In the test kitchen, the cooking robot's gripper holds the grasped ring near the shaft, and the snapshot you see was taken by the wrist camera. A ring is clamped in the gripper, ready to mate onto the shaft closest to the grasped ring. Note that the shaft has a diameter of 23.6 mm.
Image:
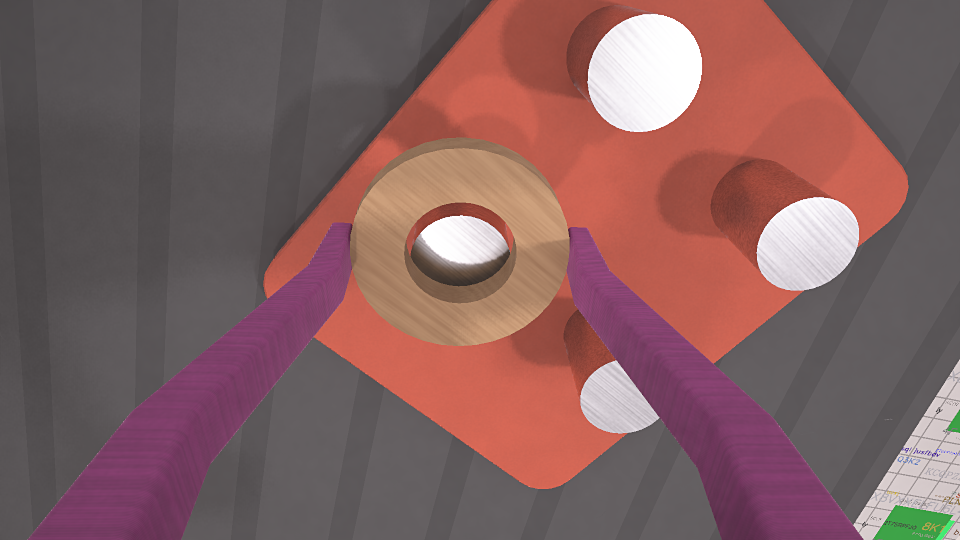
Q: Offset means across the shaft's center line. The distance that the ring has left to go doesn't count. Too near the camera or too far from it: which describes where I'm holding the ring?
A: Too near the camera.
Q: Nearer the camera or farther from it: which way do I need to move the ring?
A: Farther from it.
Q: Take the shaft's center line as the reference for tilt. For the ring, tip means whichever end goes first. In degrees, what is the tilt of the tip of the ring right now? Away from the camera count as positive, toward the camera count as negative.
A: -3°
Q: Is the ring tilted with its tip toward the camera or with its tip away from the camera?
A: It's tilted 3° with its tip toward the camera.
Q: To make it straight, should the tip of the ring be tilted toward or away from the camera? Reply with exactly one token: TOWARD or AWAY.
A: AWAY
